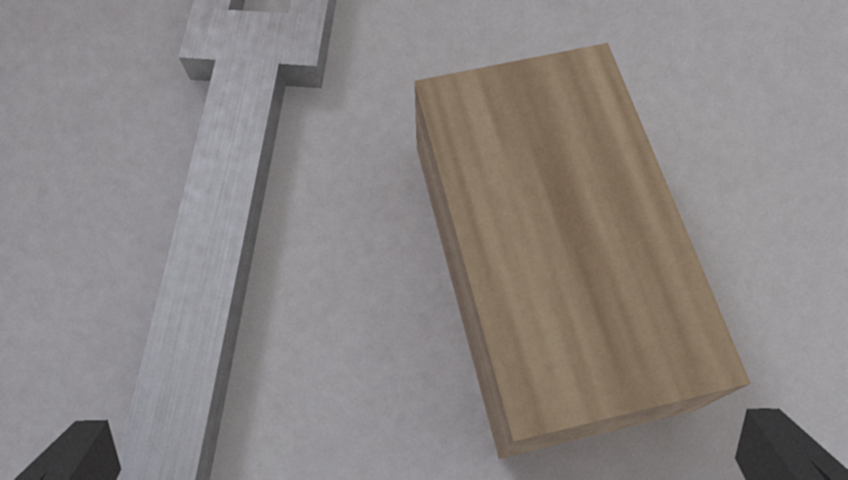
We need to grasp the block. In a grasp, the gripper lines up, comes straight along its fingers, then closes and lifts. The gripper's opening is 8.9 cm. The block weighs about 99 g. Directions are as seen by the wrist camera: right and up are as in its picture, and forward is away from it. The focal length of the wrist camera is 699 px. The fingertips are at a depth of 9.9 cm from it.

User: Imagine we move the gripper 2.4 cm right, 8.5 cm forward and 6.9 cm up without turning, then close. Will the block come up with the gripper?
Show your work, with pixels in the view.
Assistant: Open fingertips: [347, 86] and [685, 80]
Their height above the table: 3.1 cm
Way in: clear.
The fingers overlap it by 1.0 cm from their tips.
Width at the pads: 5.5 cm
Once gripped, the pads press on it about 10° from head-on.
Weight: about 99 g
Center of mass: [554, 245]
The pads can hold that.
Answer: Yes.

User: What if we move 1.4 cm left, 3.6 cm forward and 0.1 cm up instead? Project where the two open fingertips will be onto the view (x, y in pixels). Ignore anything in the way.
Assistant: [125, 384] and [585, 376]
